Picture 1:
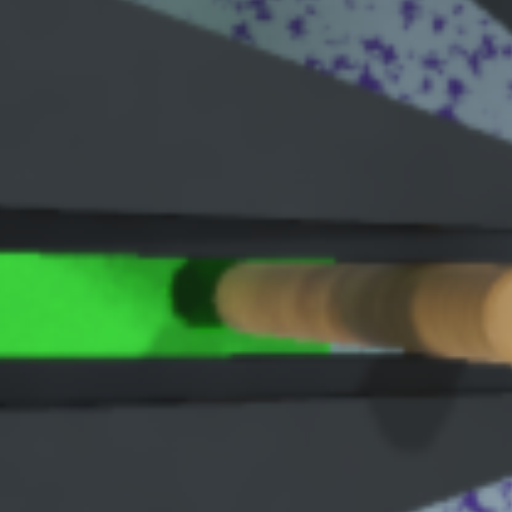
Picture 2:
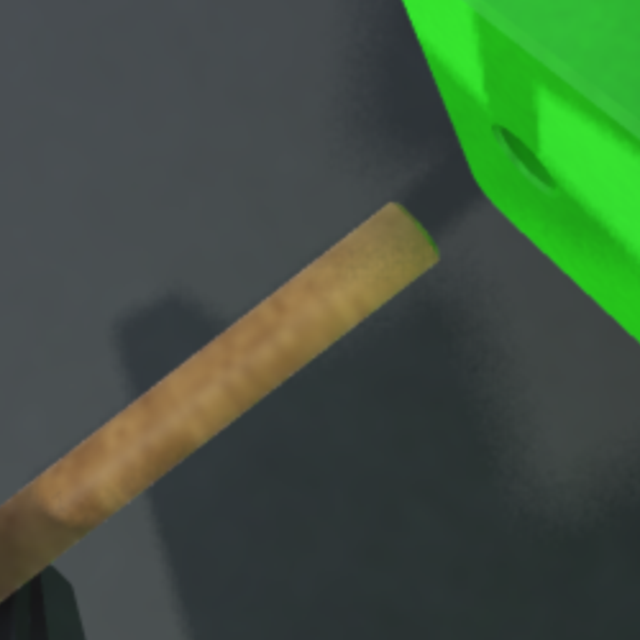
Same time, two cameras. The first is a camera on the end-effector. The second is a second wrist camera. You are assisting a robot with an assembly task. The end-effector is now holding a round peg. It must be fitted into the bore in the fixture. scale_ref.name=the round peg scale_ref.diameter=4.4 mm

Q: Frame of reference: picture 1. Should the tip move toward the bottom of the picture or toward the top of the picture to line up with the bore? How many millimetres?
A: 0.4 mm up
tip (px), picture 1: [250, 298]
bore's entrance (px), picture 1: [211, 290]
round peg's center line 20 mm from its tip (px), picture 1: [342, 303]
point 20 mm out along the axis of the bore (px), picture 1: [295, 294]
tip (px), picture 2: [418, 228]
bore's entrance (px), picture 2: [524, 160]
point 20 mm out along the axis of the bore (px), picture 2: [261, 365]
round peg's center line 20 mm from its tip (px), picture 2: [156, 432]
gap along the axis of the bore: 7.5 mm
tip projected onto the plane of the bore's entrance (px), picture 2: [516, 152]
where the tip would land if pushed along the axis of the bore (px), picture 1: [221, 296]
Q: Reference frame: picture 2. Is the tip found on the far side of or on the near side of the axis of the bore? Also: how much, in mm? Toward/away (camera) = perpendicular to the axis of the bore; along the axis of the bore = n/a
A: 0.2 mm to the far side
